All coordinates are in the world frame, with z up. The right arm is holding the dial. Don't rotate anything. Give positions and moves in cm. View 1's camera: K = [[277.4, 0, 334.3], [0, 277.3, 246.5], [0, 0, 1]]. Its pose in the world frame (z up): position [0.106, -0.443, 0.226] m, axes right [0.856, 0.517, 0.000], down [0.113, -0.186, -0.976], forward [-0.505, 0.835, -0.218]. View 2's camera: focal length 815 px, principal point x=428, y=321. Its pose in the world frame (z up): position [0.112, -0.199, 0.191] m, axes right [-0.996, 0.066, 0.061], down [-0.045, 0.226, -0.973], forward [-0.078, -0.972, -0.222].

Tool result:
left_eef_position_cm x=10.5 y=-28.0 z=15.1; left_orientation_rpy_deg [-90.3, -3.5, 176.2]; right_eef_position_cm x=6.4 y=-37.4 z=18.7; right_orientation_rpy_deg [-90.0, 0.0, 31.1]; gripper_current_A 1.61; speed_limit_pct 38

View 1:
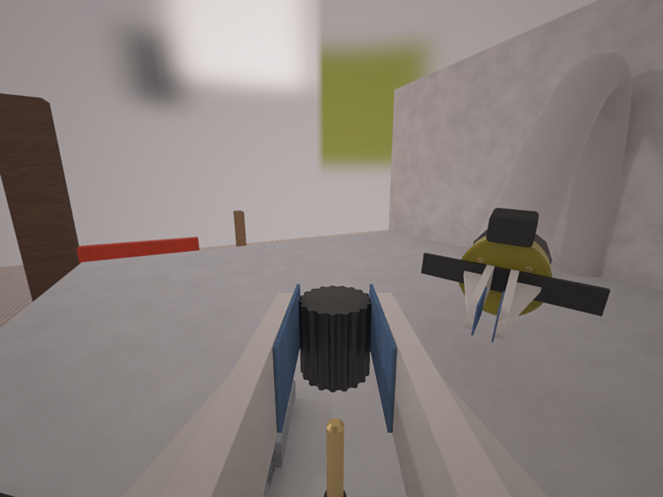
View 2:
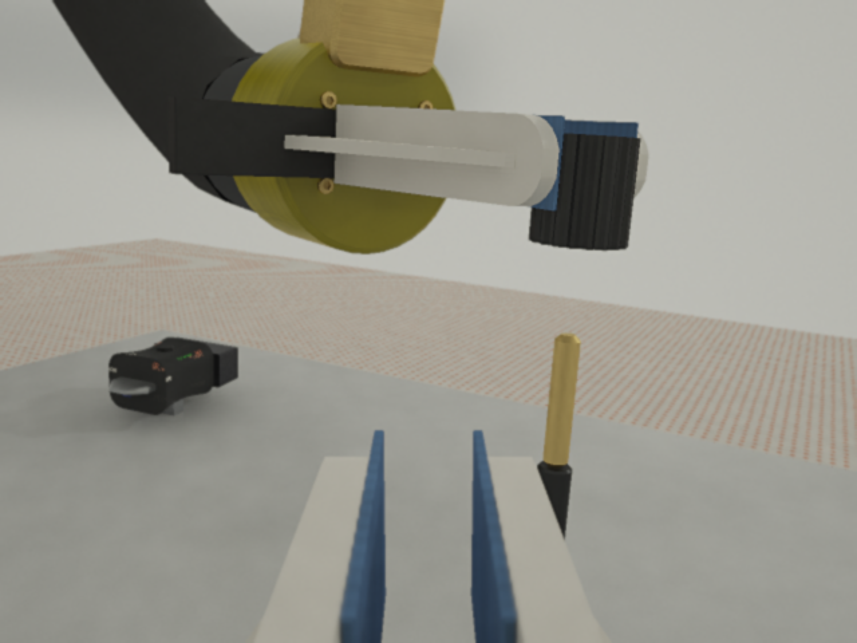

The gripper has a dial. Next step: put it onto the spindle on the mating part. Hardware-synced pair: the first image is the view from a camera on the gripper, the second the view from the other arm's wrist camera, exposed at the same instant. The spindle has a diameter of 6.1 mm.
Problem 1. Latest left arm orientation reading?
[-90.3, -3.5, 176.2]

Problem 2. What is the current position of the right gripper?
x=6.4 y=-37.4 z=18.7

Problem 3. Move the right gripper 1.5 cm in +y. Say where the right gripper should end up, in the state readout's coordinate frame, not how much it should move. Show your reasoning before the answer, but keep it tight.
Now at x=6.4 y=-37.4 z=18.7
Move by x=0.0 y=1.5 z=0.0
x: 6.4 + 0.0 = 6.4
y: -37.4 + 1.5 = -35.9
z: 18.7 + 0.0 = 18.7
So: x=6.4 y=-35.9 z=18.7
